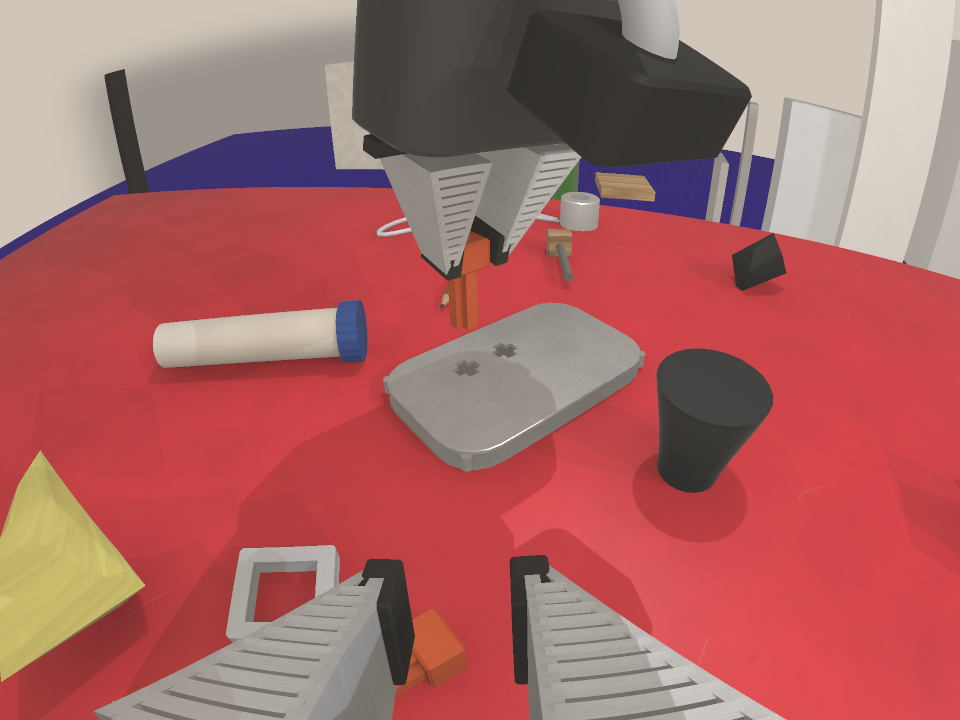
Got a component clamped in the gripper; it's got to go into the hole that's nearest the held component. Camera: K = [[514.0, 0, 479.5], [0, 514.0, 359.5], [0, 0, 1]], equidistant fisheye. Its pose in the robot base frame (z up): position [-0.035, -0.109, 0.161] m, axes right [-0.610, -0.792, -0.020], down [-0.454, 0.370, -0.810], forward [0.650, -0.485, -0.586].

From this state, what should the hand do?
It's lined up and straight, so guide it straight in.
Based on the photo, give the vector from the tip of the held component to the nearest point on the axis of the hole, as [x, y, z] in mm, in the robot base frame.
[-0.1, 0.0, 0.0]
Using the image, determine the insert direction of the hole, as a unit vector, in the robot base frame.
[0.00, 0.00, -1.00]
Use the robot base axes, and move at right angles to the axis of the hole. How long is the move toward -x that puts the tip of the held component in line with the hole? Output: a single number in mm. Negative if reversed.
0
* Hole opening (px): (466, 368)
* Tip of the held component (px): (464, 323)
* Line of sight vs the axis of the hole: 53°
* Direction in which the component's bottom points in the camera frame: [0.02, 0.81, 0.59]
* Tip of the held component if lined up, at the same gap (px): (464, 323)
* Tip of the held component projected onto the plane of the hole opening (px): (466, 367)
